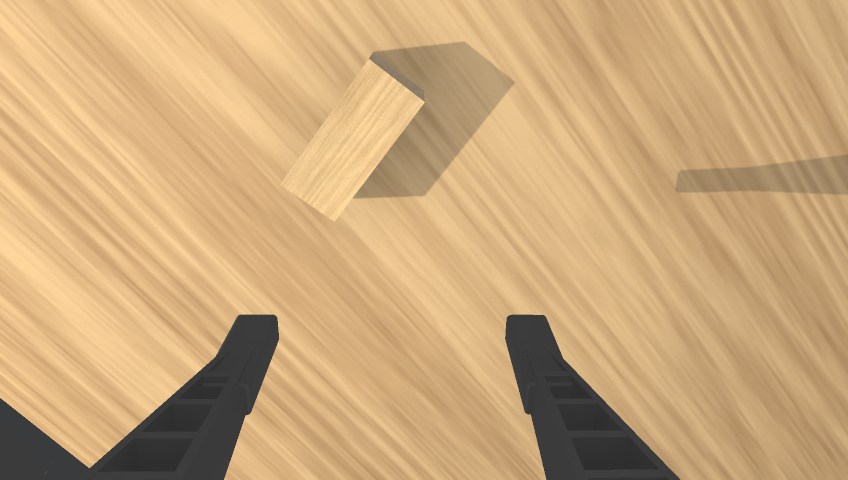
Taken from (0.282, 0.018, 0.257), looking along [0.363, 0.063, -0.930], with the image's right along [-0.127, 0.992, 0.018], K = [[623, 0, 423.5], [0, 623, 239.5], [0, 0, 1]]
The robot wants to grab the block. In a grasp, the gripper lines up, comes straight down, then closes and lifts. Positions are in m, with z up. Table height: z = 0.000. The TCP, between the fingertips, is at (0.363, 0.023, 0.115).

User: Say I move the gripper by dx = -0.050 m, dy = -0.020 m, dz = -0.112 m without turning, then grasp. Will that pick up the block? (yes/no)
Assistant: no
